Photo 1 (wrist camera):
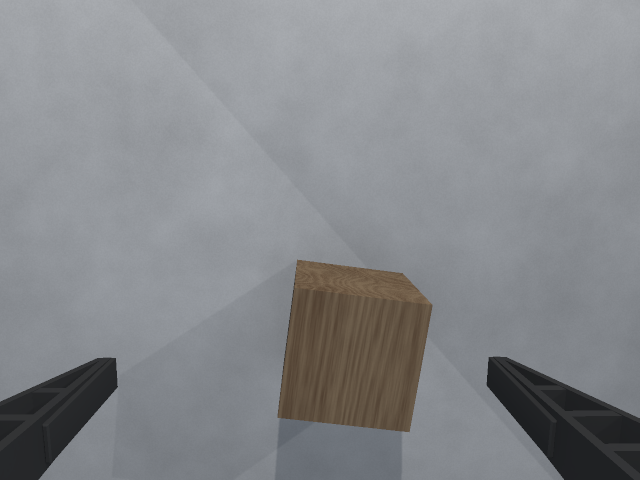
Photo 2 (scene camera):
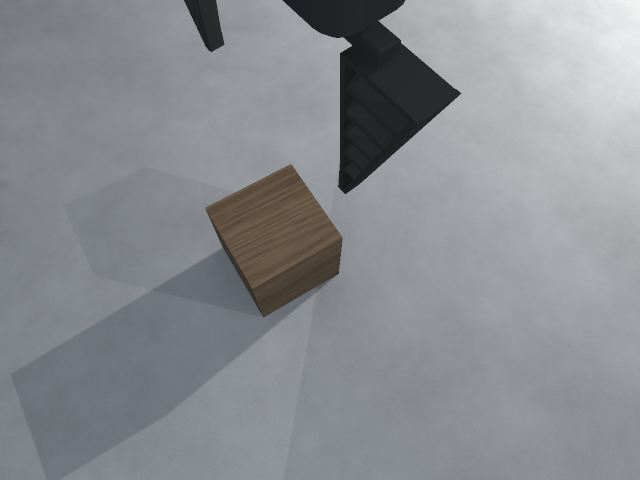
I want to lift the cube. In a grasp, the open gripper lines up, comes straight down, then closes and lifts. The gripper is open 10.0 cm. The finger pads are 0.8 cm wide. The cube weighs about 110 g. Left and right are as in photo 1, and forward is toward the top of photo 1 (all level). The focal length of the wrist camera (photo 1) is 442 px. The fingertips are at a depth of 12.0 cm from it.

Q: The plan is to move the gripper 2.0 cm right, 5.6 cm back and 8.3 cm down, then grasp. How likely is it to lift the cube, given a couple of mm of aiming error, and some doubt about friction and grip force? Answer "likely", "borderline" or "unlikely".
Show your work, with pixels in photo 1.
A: Open fingertips: [242, 404] and [451, 403]
Their height above the table: 3.1 cm
Way in: clear.
The fingers overlap it by 2.5 cm from their tips.
They meet a corner or a slope.
That's too steep for friction to hold.
Answer: unlikely
